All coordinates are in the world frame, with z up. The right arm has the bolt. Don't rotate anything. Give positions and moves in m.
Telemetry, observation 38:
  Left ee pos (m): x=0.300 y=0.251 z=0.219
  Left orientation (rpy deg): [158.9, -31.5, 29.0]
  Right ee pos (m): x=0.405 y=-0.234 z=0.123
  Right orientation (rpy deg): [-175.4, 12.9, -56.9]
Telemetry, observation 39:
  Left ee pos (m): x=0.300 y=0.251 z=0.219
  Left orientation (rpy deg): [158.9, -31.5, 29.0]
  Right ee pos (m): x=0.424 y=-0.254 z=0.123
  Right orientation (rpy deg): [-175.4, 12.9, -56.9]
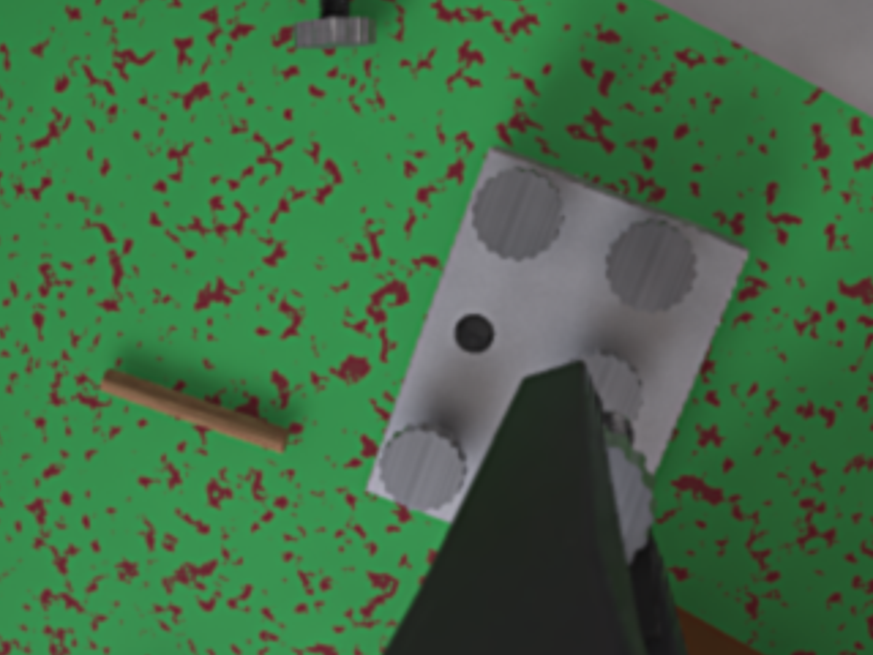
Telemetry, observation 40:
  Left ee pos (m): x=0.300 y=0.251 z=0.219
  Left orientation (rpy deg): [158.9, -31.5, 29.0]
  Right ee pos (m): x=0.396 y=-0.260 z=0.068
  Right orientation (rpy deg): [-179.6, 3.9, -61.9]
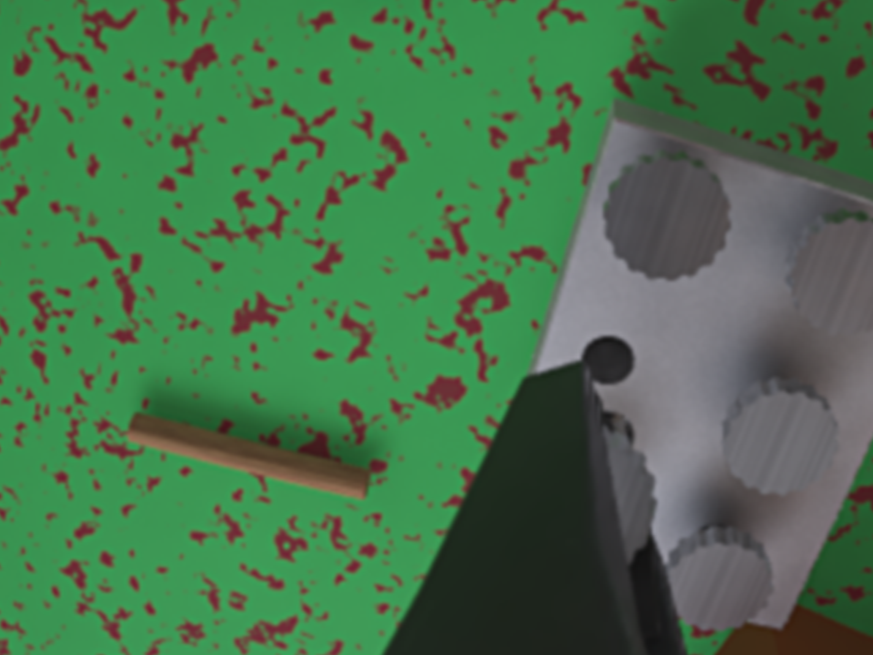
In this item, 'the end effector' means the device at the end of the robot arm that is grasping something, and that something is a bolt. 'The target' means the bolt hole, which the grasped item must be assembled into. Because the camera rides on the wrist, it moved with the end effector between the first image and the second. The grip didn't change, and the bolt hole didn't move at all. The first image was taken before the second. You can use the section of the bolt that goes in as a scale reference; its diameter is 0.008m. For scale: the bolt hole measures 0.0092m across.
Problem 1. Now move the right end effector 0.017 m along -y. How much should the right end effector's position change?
x=0.000 y=-0.017 z=0.000

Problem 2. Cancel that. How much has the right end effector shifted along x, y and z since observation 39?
x=-0.028 y=-0.006 z=-0.055
